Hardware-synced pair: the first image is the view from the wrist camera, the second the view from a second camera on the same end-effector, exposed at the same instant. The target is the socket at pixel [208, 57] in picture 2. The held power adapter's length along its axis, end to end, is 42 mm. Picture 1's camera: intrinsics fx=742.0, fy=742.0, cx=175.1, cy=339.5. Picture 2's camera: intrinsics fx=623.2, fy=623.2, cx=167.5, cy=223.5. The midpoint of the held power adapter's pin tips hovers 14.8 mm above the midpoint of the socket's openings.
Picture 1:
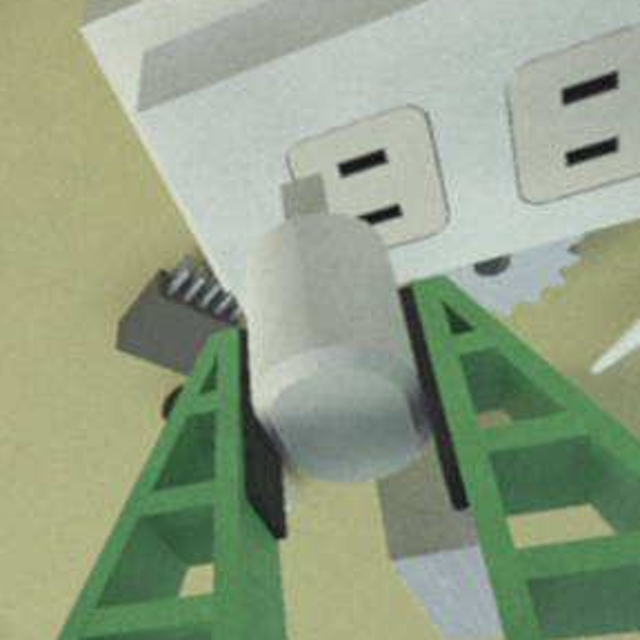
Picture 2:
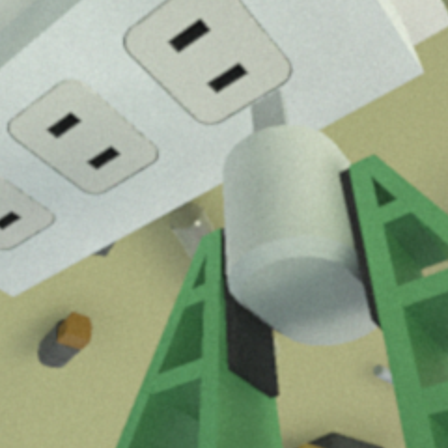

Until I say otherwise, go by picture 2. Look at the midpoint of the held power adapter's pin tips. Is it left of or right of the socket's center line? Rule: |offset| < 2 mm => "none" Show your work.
Leading end at [285, 119], socket at [208, 57]
Gap along the axis ≈ 14.8 mm
Pushed straight in, it lands at [278, 72]
Its miss has a component of 67.5 px right
Scale that way ≈ 5.0 px/mm
Offset = 67.5 / 5.0 = 13.5 mm
=> right
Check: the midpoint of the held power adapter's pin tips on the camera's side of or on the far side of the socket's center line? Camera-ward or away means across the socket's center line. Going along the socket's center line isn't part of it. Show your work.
Picture 2: leading end at [285, 119], socket at [208, 57]
Picture 1: leading end at [312, 211], socket at [370, 190]
Let g be the gap along the axis, d the offset away from picture 2's camera, and s the offset to the right in picture 2
s ≈ 13.5 mm
In picture 2 it looks 12.1 mm out along the axis: 0.56 g + 0.82 d - 0.08 s = 12.1
In picture 1 it looks 0.6 mm out along the axis: 0.64 g - 0.68 d - 0.36 s = 0.6
Solving: g = 14.8 mm, d = 5.9 mm
=> far side
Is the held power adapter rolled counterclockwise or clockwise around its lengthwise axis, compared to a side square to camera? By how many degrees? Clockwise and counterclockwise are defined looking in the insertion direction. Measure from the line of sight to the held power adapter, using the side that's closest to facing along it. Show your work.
Across its leading end, its midline runs from [271, 127] to [300, 111]
Square to the camera, that would run from [268, 123] to [302, 116]
So it's rolled about 24° counterclockwise
=> 24° counterclockwise
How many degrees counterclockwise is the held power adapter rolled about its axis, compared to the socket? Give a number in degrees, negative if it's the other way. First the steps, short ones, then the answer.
Across its leading end, its midline runs from [271, 127] to [300, 111]
Matched to the socket, that would run from [271, 128] to [299, 111]
So it's rolled about 1° clockwise
=> -1
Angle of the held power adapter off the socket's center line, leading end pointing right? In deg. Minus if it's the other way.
0
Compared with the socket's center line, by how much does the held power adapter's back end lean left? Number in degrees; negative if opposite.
0
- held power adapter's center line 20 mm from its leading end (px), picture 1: [326, 303]
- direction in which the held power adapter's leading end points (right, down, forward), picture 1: [0.02, -0.75, 0.66]
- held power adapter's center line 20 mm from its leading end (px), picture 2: [297, 197]
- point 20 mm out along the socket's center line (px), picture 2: [211, 122]
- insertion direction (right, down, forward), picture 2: [0.02, -0.75, 0.66]
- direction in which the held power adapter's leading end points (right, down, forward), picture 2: [0.02, -0.75, 0.66]
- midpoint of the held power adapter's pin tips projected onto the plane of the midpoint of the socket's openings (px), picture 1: [304, 155]
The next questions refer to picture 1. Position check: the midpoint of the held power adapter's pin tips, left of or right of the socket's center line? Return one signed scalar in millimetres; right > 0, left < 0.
-9.9
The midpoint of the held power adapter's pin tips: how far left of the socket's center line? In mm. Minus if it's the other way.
9.9
